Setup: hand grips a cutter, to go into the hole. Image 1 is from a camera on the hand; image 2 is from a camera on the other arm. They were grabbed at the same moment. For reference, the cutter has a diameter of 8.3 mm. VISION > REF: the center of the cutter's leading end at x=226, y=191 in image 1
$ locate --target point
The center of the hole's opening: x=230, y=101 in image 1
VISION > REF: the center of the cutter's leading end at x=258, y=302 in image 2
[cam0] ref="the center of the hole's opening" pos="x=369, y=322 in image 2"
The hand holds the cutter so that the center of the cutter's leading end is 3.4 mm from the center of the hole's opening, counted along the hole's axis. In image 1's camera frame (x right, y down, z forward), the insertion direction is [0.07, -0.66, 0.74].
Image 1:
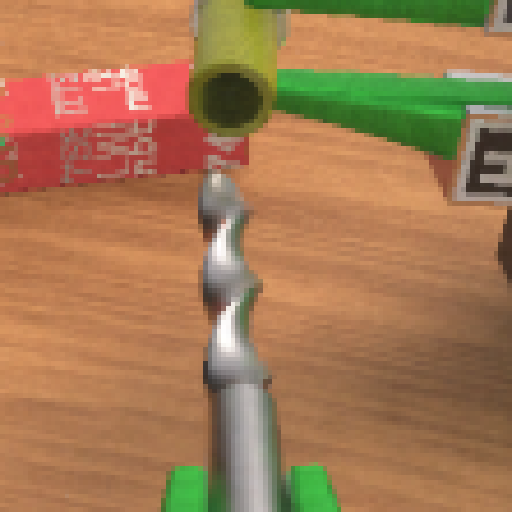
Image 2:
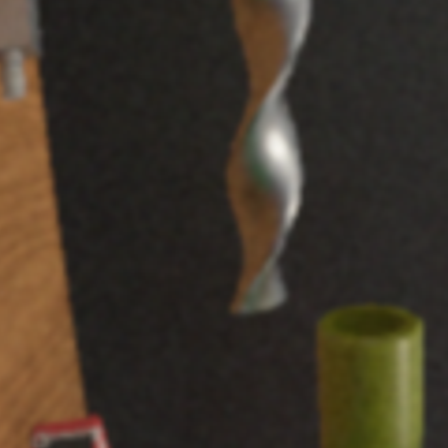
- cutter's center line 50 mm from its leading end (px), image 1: x=239, y=388
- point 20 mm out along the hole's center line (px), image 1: x=222, y=172
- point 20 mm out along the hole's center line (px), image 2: x=366, y=160
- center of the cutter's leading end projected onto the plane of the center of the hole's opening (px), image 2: x=260, y=328
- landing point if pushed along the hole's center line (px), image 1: x=227, y=179
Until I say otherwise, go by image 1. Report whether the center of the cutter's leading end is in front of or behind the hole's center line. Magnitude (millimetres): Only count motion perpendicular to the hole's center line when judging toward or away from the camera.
behind, 13 mm
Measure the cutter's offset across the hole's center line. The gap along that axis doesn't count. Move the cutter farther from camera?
No
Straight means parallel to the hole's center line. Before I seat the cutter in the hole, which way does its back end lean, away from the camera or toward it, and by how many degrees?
Toward the camera, by 5 degrees.
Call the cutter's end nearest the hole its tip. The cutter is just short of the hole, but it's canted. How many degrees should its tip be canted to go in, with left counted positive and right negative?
-4°
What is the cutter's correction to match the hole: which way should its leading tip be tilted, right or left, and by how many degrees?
Right, 4 degrees
